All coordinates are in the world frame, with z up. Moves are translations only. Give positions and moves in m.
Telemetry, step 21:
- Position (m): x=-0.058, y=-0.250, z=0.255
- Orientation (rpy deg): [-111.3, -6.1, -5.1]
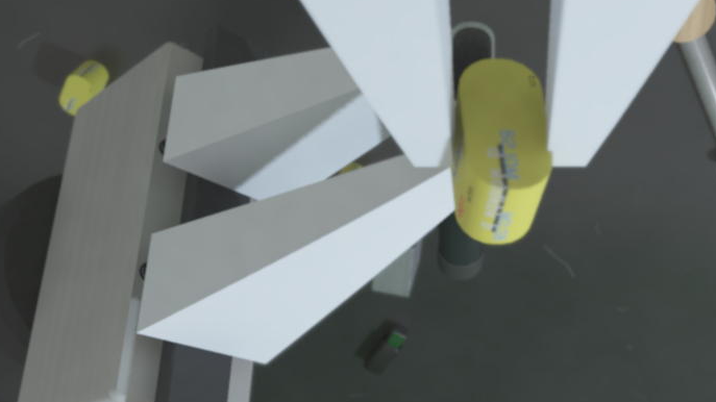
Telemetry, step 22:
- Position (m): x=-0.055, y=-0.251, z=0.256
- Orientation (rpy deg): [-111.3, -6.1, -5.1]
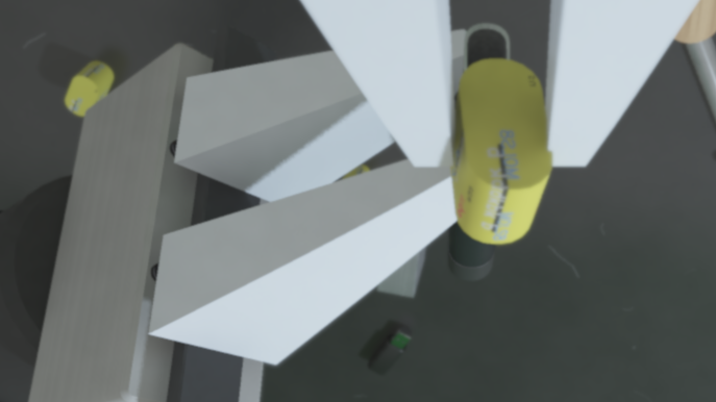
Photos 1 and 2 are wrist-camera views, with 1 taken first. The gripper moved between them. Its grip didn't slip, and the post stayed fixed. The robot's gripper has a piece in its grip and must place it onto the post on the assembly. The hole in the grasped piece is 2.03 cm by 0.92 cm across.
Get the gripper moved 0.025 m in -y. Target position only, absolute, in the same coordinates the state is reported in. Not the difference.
x=-0.055, y=-0.276, z=0.256
